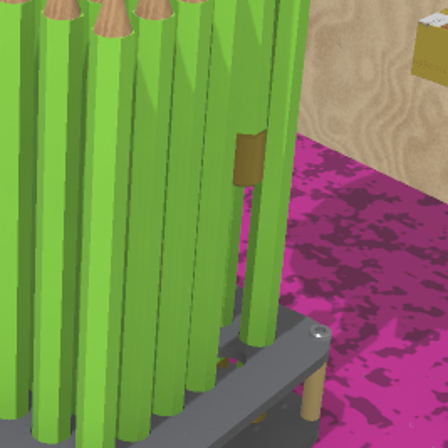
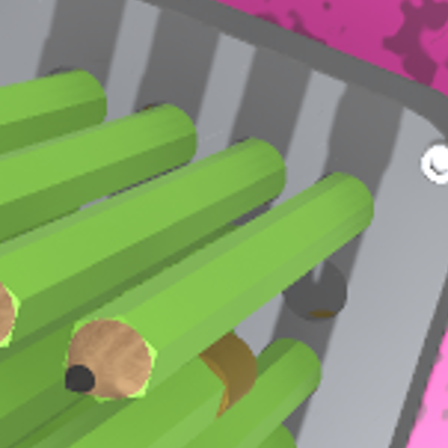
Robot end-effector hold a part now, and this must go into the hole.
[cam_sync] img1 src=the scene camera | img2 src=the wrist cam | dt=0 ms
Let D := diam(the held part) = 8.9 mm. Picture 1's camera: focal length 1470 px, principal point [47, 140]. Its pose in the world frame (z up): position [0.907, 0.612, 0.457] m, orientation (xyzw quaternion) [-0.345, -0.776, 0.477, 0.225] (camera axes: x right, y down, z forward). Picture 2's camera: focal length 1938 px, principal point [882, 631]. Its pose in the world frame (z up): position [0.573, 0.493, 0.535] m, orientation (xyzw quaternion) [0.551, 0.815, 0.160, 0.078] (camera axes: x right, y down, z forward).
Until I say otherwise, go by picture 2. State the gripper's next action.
It's lined up and straight, so push it straight in.

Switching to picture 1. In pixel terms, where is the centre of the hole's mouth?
[227, 357]

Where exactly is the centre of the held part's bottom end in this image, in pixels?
[243, 180]

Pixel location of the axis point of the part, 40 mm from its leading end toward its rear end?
[253, 20]

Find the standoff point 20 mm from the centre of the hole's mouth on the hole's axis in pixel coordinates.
[233, 289]

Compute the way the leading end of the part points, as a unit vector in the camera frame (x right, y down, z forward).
[0.00, 0.90, 0.44]

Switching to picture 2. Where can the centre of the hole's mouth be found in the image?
[314, 289]

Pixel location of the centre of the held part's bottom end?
[222, 364]

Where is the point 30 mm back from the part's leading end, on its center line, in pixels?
[141, 425]

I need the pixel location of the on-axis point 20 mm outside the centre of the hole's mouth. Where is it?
[281, 316]

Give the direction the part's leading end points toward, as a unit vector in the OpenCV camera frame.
[-0.03, -0.35, 0.94]

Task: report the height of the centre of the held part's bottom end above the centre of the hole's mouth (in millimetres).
50.0 mm

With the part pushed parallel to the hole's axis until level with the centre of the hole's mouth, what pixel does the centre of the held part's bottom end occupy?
[314, 290]

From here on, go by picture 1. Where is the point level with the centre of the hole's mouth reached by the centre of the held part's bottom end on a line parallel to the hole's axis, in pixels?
[227, 358]

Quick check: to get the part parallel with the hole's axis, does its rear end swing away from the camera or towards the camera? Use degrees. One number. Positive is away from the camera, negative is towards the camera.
0
